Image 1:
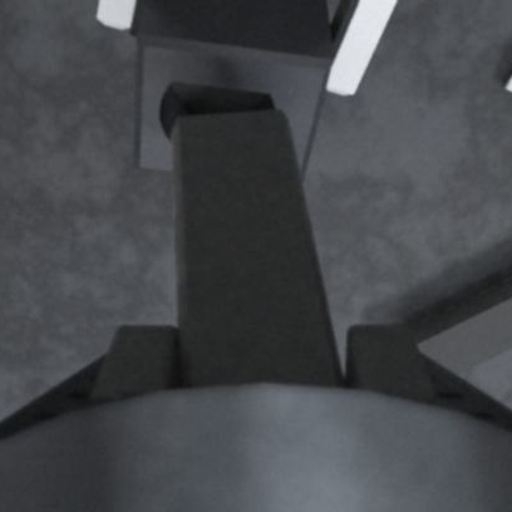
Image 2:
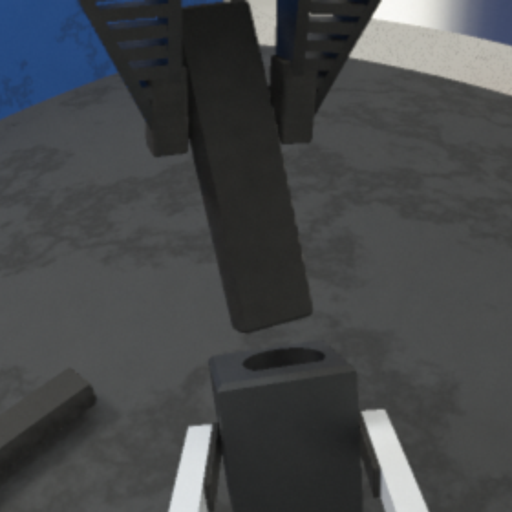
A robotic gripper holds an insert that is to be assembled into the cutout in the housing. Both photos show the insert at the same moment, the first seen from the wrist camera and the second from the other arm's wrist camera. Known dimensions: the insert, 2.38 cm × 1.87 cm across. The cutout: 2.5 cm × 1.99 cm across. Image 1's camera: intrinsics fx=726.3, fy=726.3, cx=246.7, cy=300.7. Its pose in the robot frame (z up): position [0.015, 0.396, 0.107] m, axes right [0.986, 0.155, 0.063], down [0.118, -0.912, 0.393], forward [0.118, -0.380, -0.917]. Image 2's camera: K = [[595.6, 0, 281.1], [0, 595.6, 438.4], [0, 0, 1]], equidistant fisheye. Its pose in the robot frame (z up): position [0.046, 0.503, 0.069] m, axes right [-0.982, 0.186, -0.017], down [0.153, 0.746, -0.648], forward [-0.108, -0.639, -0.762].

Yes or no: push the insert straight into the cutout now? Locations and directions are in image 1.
No. Tilt the insert's rear end 6° left, pivoting on its tip. Twist it 9° clockwise, as seen from its rear end. Shift the insert 3 mm left and 4 mm farther from the camera. Then guide it straight in.
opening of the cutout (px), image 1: (217, 117)
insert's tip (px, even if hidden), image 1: (231, 138)
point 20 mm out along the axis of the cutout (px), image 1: (213, 177)
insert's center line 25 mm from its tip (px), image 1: (241, 226)
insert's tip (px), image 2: (273, 321)
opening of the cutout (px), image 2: (283, 359)
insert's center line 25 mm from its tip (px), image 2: (255, 236)
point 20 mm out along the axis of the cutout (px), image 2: (277, 293)
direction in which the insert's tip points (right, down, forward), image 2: [0.20, 0.89, 0.41]
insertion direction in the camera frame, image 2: [0.10, 0.91, 0.41]
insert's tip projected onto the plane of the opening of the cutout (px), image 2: (278, 364)
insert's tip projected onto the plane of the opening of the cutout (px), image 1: (232, 100)
